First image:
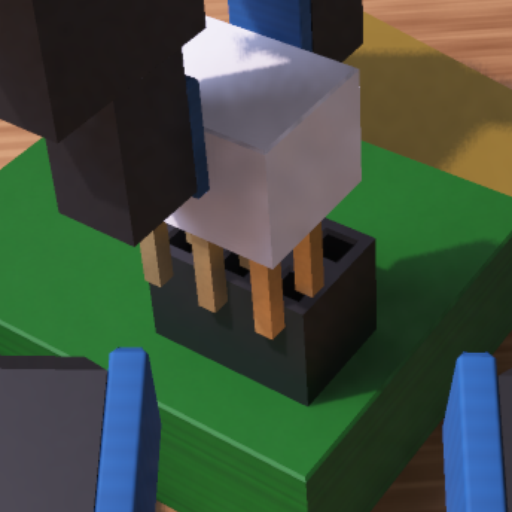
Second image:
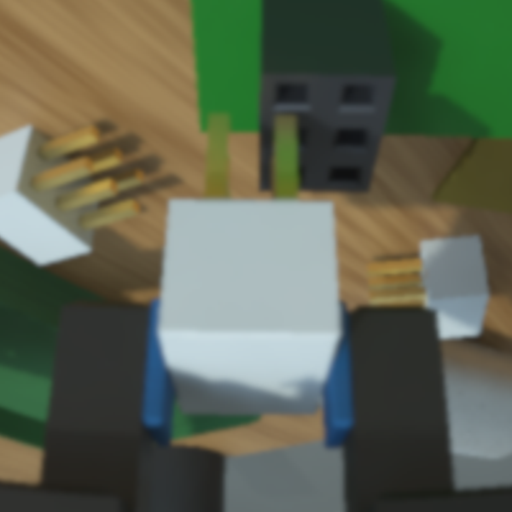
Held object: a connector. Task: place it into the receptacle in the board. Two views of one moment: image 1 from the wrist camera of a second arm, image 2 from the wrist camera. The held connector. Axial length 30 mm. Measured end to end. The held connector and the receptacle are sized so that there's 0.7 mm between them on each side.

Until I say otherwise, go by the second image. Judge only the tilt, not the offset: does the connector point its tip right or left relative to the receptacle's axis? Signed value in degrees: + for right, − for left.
0

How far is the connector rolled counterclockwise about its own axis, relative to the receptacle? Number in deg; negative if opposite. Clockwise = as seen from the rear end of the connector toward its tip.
0

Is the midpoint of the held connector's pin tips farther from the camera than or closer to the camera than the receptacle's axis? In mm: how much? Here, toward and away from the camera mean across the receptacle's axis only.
2 mm farther
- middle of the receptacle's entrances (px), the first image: (259, 240)
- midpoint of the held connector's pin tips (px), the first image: (233, 282)
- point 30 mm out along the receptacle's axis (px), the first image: (243, 35)
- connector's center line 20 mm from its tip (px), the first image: (221, 147)
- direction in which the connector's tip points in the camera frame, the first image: [0.04, 0.79, 0.61]
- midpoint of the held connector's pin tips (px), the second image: (251, 161)
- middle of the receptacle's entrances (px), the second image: (321, 139)
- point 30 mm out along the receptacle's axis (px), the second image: (332, 359)
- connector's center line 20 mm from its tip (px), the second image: (249, 299)
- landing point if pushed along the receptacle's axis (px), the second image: (251, 152)
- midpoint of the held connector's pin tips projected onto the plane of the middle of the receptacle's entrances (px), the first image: (234, 291)

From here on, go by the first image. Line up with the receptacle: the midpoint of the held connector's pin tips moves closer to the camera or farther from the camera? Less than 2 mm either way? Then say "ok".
farther

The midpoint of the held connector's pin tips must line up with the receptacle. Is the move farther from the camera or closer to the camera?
farther
